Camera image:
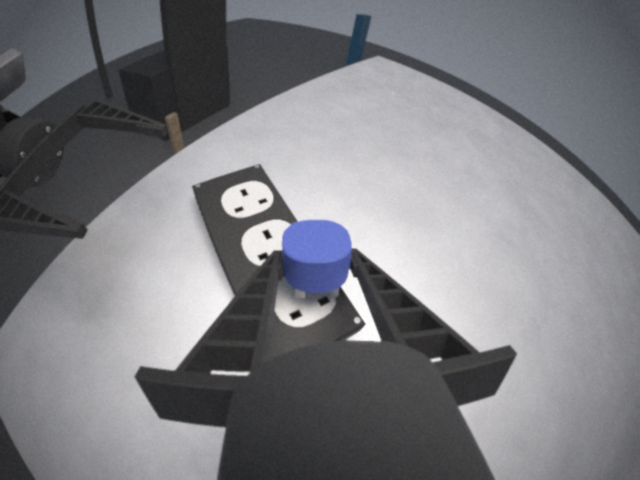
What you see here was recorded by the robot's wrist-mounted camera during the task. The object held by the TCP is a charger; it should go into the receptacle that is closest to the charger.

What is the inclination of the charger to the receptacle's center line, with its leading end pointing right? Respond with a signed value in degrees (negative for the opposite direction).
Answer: 9
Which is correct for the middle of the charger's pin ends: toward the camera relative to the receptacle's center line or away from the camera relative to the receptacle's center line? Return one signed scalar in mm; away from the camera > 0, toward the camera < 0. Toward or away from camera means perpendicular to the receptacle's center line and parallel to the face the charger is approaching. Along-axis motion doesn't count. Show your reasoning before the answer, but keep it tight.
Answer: Leading end at [315, 285], receptacle at [303, 296]
Gap along the axis ≈ 3.8 mm
Pushed straight in, it lands at [315, 287]
Its miss has a component of 11.2 px away from the camera
Scale that way ≈ 1.3 px/mm
Offset = 11.2 / 1.3 = 8.6 mm
Final answer: 8.6
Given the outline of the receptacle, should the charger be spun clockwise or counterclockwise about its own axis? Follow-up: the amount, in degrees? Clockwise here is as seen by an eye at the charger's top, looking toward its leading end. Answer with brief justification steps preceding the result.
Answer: Across its leading end, its midline runs from [295, 286] to [336, 284]
Matched to the receptacle, that would run from [297, 293] to [332, 278]
So it's rolled about 28° clockwise
Final answer: counterclockwise, 28°
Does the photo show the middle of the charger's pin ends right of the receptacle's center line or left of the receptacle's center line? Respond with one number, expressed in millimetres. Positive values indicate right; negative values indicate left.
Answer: 6.7
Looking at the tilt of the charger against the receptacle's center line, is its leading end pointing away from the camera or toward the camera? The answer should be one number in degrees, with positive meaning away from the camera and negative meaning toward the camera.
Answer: -17
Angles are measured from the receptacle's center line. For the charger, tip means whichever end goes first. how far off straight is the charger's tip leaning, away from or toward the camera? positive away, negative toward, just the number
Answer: -17°
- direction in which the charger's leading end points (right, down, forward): [-0.03, 0.79, 0.62]
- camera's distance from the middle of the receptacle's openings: 18.9 cm
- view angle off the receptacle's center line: 24°
